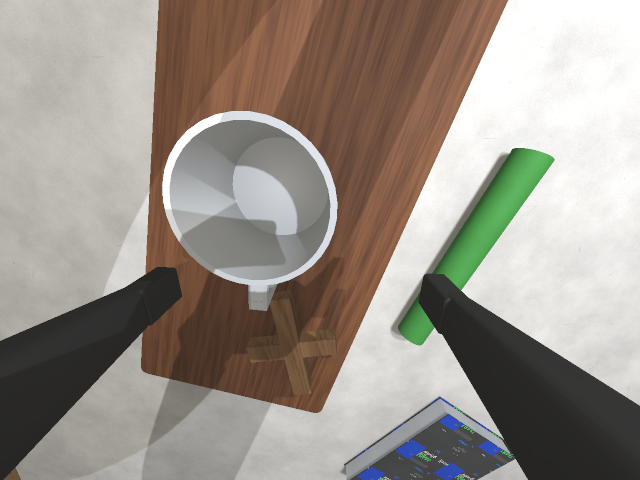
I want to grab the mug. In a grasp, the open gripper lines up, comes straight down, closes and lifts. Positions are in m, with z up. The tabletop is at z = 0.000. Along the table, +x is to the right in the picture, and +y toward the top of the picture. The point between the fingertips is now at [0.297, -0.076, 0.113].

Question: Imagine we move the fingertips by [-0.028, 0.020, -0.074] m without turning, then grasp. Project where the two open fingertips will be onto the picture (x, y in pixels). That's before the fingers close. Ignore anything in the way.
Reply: [199, 203] and [342, 206]

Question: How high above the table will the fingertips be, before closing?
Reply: 0.039 m

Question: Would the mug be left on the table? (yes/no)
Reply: no

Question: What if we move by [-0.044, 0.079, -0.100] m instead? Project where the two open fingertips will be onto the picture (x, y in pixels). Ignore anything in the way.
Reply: [181, 116] and [319, 118]

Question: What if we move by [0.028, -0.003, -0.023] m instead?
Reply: [261, 265] and [457, 270]

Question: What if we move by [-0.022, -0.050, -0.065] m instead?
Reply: [217, 295] and [348, 299]

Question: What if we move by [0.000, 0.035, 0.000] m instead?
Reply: [160, 199] and [434, 204]

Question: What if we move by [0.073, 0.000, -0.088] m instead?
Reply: [339, 226] and [469, 228]

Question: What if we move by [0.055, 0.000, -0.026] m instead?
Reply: [312, 258] and [506, 262]
